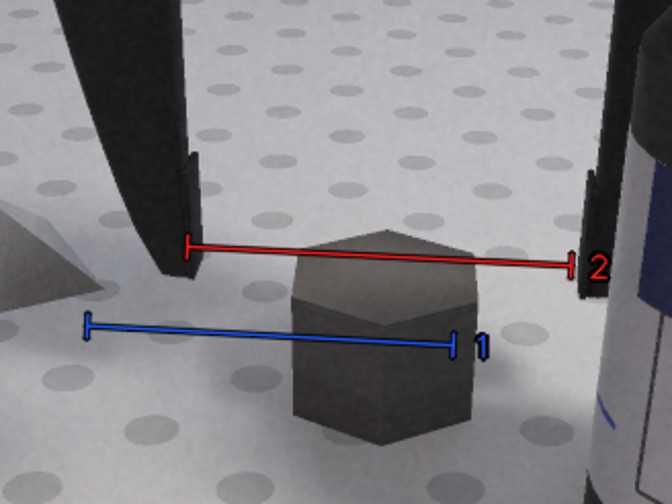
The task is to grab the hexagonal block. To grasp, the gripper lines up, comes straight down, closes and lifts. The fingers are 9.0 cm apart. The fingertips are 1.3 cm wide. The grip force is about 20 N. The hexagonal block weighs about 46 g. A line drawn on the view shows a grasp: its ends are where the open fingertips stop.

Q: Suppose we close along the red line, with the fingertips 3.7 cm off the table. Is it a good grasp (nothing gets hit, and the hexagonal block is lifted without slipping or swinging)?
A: No.
